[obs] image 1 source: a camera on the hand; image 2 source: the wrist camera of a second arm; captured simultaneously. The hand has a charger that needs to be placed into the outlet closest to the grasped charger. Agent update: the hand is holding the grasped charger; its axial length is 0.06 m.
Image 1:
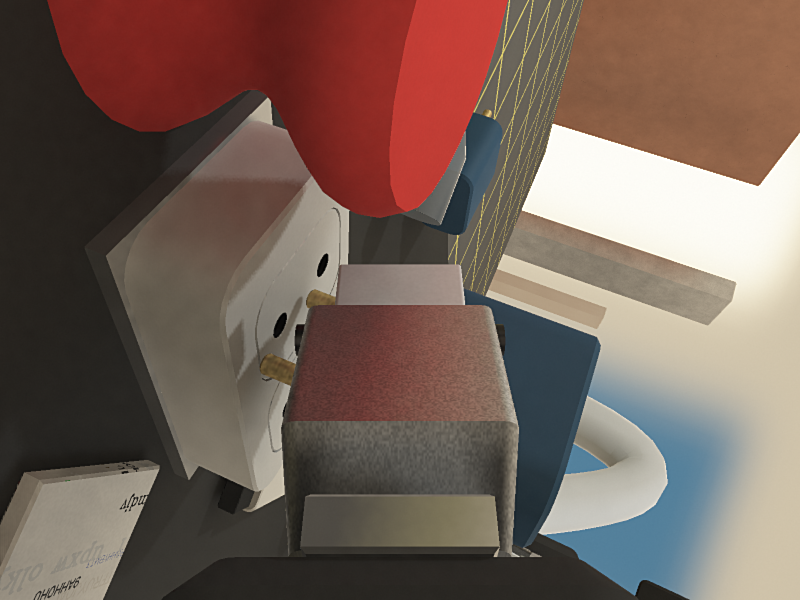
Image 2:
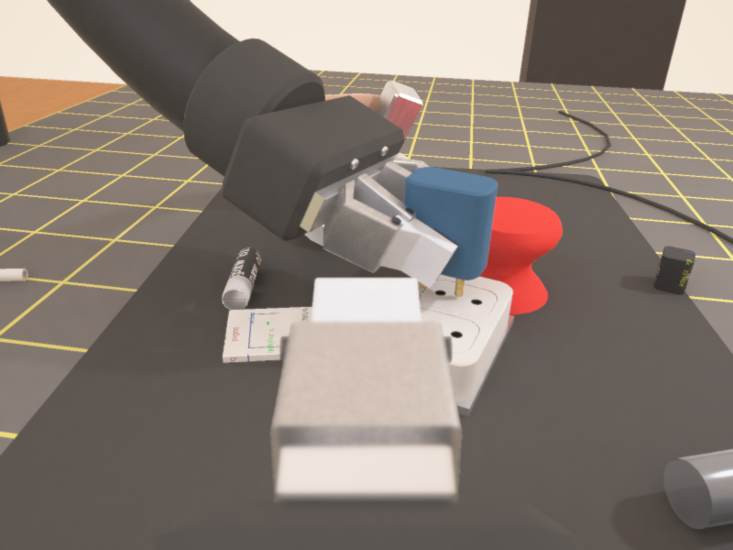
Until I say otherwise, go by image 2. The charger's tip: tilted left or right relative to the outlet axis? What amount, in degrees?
0 degrees
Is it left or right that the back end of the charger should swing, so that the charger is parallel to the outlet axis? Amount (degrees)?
0 degrees
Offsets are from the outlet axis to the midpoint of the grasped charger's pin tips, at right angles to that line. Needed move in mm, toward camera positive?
2 mm
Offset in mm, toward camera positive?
-2 mm
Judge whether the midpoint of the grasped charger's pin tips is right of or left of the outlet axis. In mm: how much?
left, 9 mm
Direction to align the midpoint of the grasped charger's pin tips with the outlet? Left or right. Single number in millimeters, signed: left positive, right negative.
-9
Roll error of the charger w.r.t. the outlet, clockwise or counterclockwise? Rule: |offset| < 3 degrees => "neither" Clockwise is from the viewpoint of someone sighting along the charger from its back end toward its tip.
neither
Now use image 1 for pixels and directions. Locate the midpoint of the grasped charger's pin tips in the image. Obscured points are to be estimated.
[287, 328]
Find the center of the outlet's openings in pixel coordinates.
[302, 294]
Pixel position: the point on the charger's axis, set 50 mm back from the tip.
[517, 421]
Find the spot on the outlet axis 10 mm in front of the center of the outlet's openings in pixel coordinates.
[344, 310]
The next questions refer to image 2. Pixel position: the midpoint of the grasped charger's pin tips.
[440, 290]
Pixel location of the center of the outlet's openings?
[458, 297]
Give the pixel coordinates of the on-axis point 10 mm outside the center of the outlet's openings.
[460, 280]
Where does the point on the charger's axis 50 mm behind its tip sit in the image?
[449, 198]
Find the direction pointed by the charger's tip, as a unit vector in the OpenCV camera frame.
[-0.03, 0.88, 0.48]
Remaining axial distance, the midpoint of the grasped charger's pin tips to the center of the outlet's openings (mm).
2 mm
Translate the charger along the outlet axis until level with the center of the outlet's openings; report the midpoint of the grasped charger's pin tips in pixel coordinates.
[440, 293]
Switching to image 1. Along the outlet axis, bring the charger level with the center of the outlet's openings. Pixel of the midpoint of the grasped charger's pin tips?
[280, 326]
